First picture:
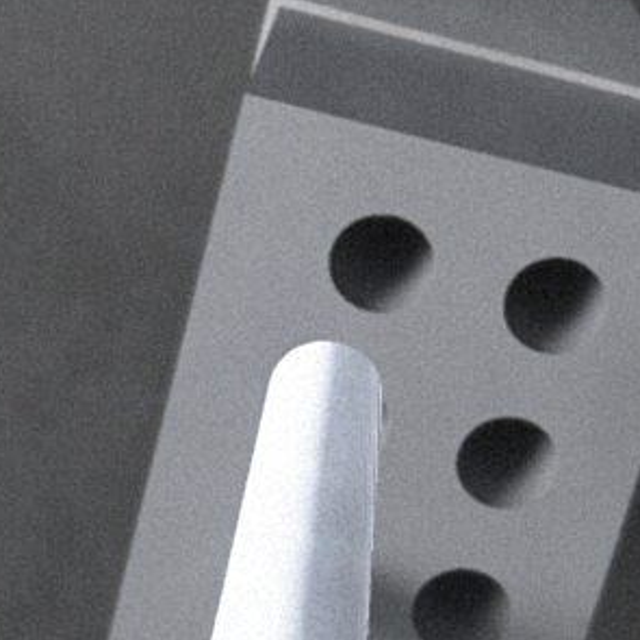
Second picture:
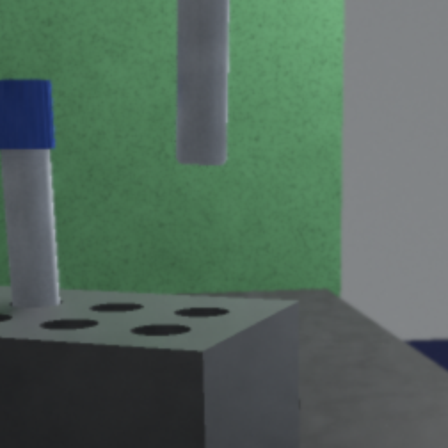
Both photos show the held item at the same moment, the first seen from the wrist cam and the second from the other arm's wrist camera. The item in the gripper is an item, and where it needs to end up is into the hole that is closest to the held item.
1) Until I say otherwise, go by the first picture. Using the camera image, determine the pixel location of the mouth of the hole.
[381, 264]
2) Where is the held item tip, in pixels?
[327, 389]
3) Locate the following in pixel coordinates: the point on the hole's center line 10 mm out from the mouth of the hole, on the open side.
[378, 303]
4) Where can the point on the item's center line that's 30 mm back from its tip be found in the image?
[300, 576]
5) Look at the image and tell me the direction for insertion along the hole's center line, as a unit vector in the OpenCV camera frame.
[-0.05, -0.25, 0.97]
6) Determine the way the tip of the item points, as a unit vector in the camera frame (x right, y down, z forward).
[-0.05, -0.21, 0.98]
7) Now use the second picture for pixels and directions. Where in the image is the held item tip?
[201, 163]
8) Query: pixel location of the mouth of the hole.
[201, 312]
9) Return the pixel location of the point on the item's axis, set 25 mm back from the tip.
[202, 26]
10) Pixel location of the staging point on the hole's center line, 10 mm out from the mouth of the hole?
[200, 261]
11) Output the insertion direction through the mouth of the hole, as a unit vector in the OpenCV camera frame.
[0.01, 0.96, 0.28]
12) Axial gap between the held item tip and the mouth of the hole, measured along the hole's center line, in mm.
28.3 mm
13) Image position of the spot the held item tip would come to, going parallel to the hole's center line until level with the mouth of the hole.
[205, 308]
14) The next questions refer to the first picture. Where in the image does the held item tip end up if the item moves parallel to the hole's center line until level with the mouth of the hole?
[344, 263]
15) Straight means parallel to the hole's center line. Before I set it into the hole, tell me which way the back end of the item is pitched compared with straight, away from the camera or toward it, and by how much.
Toward the camera by 2°
